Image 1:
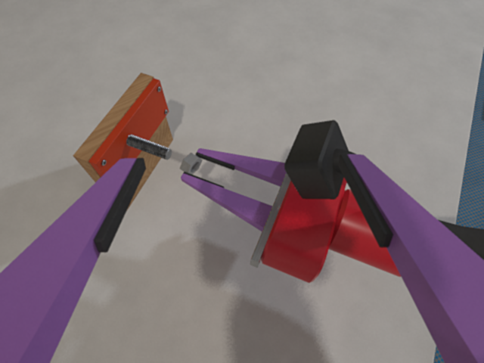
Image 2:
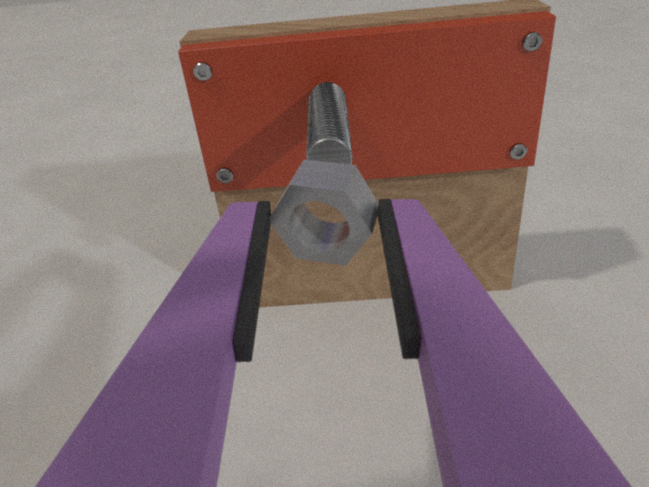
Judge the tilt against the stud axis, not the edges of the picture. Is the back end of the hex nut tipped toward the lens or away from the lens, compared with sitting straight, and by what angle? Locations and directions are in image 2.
Away from the lens, 5.3°
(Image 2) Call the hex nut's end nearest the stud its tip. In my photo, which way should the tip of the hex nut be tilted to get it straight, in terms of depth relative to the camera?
Away from the camera
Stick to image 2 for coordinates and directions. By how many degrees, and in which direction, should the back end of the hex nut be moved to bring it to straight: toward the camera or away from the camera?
5.3°, toward the camera
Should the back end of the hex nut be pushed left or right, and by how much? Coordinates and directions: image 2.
Right, 14.7°
